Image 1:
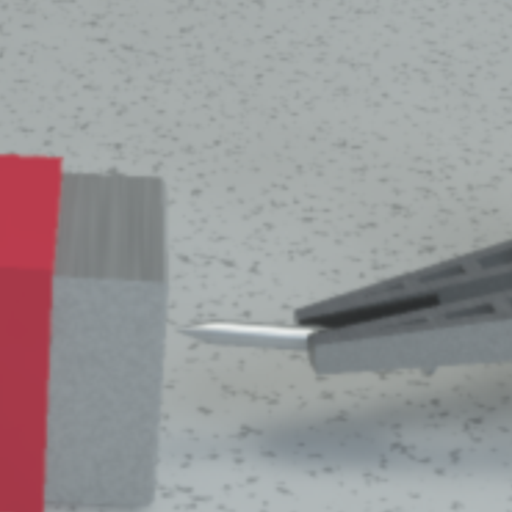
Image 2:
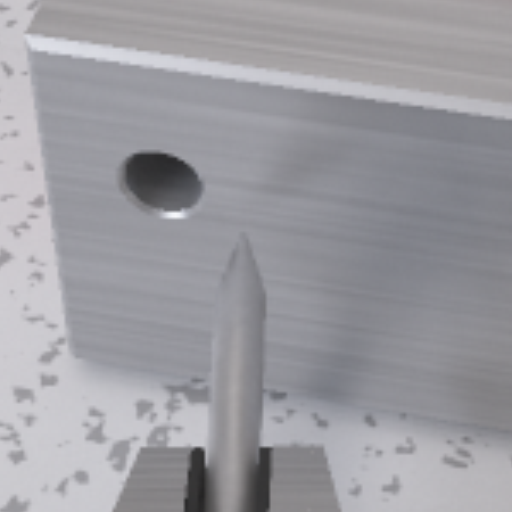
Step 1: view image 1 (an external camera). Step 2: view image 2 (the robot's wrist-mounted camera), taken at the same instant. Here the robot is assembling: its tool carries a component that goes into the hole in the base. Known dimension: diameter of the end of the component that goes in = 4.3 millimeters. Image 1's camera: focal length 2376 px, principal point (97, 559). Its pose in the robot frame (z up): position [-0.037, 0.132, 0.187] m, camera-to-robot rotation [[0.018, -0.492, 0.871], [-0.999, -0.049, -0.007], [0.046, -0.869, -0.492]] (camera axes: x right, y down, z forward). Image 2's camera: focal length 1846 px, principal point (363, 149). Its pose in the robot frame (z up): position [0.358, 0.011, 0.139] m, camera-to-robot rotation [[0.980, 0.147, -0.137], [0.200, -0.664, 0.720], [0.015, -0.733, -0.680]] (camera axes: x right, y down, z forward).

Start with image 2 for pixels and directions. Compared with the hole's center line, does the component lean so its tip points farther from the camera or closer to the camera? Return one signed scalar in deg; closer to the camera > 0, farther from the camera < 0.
3
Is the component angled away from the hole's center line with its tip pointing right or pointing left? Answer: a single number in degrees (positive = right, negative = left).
-13
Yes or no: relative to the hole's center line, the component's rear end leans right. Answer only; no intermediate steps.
yes
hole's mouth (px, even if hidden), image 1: (163, 336)
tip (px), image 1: (175, 329)
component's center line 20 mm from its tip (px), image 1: (289, 337)
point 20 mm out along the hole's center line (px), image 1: (285, 342)
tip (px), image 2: (243, 234)
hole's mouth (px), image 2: (161, 185)
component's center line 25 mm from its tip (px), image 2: (232, 491)
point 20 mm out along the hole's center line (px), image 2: (90, 359)
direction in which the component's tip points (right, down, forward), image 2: [-0.01, -0.76, 0.65]
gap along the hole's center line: 2.2 mm
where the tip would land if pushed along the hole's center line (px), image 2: (249, 216)
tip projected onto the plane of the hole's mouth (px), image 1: (162, 328)
